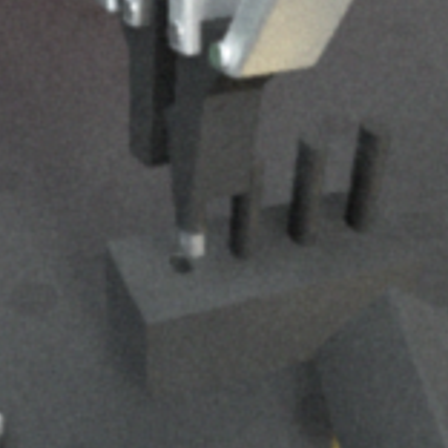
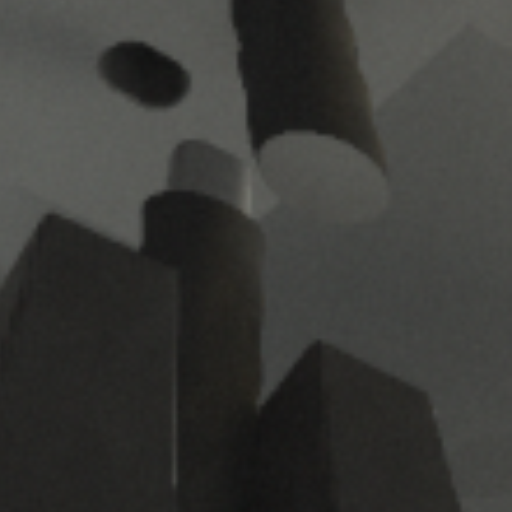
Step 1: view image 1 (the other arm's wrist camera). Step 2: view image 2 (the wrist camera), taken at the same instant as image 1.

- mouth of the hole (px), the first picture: x=181, y=263
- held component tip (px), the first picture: x=193, y=249
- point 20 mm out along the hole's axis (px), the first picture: x=183, y=196
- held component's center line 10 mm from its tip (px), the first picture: x=189, y=214
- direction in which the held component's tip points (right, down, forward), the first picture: [0.15, 0.81, 0.56]
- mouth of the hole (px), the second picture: x=144, y=75
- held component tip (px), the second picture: x=209, y=165
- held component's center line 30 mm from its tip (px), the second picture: x=186, y=479
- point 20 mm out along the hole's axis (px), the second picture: x=154, y=245
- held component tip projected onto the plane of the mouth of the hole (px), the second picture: x=202, y=100
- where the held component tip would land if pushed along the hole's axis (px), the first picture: x=192, y=276
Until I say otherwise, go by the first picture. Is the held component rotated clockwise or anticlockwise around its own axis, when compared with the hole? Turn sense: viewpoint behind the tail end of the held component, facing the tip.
anticlockwise
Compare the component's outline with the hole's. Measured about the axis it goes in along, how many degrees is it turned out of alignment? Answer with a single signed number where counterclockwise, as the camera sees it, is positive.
+8 degrees
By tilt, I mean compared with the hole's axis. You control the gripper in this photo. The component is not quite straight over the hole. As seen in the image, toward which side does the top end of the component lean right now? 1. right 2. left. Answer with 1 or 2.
2
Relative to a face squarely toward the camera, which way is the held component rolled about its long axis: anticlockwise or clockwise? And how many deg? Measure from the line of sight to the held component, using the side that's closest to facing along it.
Hard to tell from this view: somewhere between 3 deg clockwise and 36 deg anticlockwise. I'd look again from closer, or from another side.
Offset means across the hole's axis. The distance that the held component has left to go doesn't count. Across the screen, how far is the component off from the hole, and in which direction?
2.7 mm to the right
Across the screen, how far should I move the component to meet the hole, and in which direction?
2.7 mm to the left
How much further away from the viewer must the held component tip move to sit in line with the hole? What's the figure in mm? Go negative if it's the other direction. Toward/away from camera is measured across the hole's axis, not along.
4.6
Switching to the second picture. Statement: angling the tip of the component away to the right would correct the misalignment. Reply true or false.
false
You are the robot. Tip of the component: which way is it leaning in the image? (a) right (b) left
a
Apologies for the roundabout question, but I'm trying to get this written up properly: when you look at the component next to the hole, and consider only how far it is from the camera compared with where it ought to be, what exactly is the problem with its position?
It's too far from the camera
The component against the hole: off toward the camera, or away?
away
